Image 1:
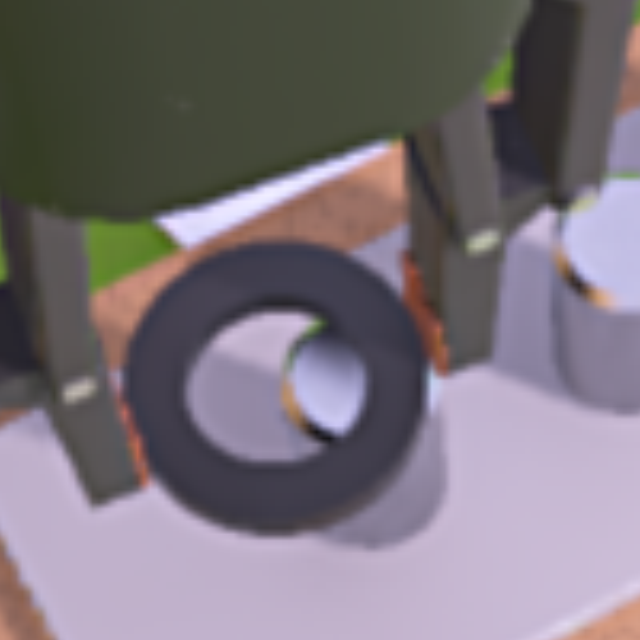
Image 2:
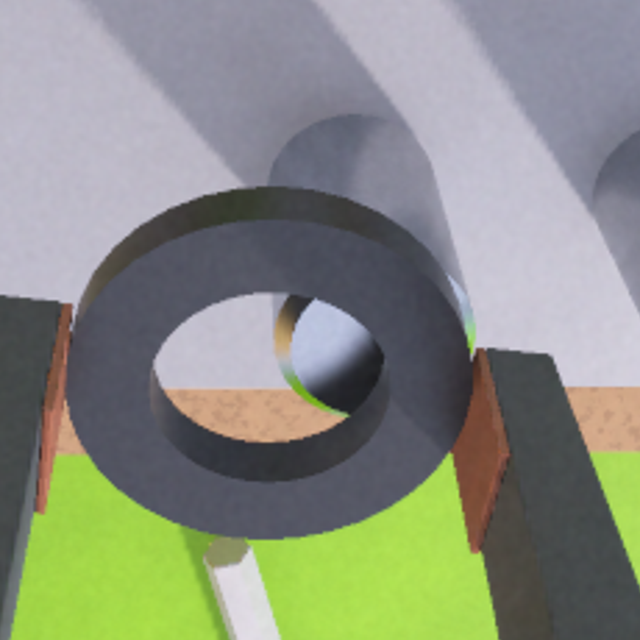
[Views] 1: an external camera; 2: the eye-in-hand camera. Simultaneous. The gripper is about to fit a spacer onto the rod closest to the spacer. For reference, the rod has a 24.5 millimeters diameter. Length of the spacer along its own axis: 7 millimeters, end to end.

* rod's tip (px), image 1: [359, 373]
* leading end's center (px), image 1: [278, 395]
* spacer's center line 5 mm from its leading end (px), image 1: [276, 382]
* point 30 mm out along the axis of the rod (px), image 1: [347, 284]
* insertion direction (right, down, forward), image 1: [0.00, 0.47, 0.88]
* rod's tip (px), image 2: [376, 348]
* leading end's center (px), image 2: [269, 353]
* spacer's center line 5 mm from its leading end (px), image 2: [270, 380]
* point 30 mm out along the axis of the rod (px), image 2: [403, 519]
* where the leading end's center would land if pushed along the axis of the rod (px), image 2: [268, 337]
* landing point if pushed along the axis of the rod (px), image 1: [280, 404]

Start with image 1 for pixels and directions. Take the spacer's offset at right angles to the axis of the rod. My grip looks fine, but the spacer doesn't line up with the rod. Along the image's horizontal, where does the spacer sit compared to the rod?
To the left of it.

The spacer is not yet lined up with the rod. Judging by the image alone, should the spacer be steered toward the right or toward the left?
Toward the right

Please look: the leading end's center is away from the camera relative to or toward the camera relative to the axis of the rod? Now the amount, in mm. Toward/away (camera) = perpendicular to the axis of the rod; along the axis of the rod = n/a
toward, 3 mm

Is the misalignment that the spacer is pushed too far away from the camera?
No

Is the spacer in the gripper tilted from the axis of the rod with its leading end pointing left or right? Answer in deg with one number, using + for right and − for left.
-0.6

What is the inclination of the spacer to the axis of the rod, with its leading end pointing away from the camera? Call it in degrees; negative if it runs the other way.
2.9

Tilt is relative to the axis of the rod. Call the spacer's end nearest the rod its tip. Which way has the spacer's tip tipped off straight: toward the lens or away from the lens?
Away from the lens, by 2.9°.
